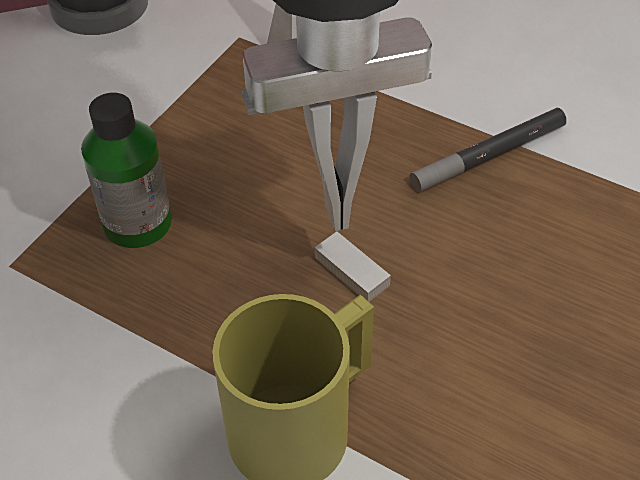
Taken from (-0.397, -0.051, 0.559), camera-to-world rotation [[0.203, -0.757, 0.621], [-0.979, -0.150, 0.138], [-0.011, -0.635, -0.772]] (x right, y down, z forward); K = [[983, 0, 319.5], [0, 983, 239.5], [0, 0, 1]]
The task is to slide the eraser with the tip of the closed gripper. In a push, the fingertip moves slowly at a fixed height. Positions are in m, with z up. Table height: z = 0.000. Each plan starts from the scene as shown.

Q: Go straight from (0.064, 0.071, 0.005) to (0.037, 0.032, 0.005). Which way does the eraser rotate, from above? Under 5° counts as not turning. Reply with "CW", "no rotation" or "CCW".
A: no rotation

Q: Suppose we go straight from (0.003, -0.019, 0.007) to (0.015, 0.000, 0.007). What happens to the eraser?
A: It slides along with almost no turn.

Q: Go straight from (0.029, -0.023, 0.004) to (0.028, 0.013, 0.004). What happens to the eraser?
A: It slides, and turns clockwise by about 25° (seen from above).

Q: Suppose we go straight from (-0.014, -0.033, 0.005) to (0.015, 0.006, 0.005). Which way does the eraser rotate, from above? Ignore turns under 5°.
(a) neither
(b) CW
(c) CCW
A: a

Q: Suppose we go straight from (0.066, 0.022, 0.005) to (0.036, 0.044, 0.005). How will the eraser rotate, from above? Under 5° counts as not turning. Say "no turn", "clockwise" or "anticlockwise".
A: anticlockwise

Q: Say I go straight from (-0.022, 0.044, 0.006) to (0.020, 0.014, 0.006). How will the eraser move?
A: It slides, and turns counterclockwise by about 20° (seen from above).
